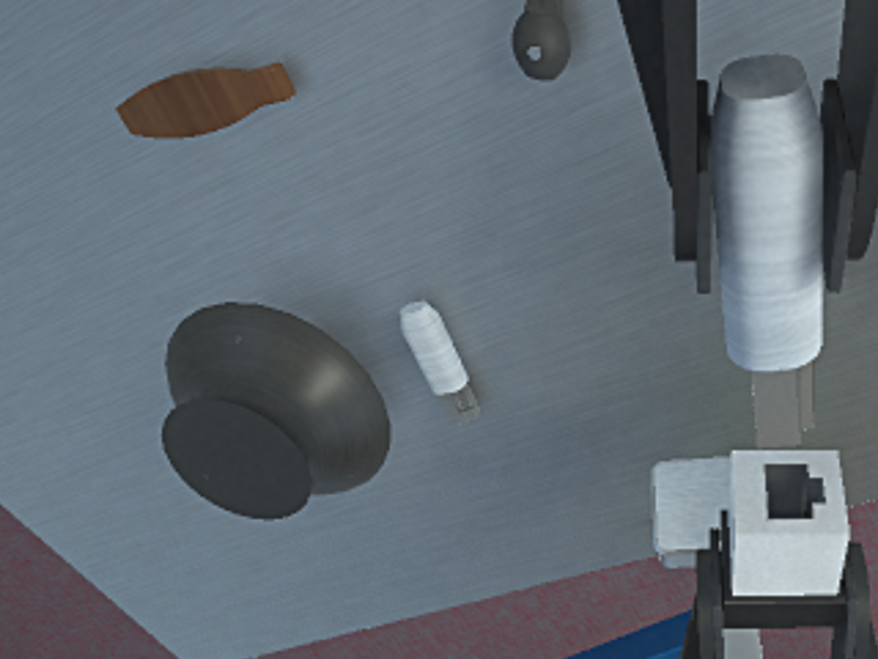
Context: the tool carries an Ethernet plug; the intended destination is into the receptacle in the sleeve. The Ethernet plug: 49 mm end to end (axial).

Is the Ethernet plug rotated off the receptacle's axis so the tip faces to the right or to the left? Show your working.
Tip at (776, 421)
30 mm back along its center line: (769, 238)
If it were straight, that would be at (794, 238)
The difference has a component of 25.0 px to the left
At about 8.08 px/mm, that's 25.0 / 8.08 = 3.1 mm
Its rear end leans asin(3.1 / 30) = 6° that way, so its tip points to the right
So: right
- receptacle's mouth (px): (788, 490)
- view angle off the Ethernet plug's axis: 48 degrees
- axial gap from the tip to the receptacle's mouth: 14.5 mm
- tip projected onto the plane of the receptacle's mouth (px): (770, 488)
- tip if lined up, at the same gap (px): (796, 423)
